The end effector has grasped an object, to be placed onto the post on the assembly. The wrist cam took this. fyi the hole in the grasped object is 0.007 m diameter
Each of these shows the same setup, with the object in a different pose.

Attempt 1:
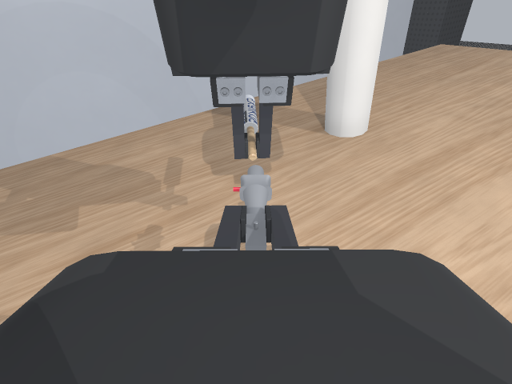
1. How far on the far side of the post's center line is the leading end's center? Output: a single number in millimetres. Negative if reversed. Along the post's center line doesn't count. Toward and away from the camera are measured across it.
-8.3
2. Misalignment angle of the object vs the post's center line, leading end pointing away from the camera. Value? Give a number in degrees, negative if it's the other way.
8
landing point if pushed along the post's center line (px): (253, 148)
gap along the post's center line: 27.1 mm

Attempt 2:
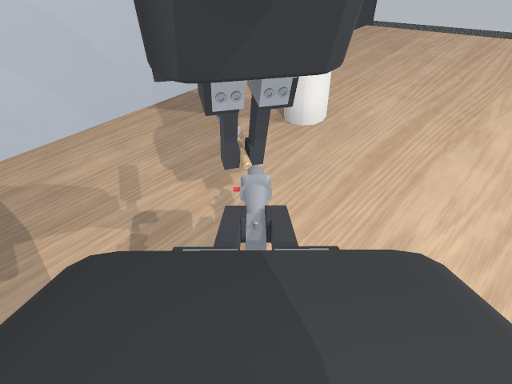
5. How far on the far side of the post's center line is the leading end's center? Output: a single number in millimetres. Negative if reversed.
1.3
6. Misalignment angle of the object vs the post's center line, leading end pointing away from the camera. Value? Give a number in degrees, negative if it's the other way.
17
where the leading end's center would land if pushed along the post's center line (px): (253, 166)
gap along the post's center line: 5.5 mm
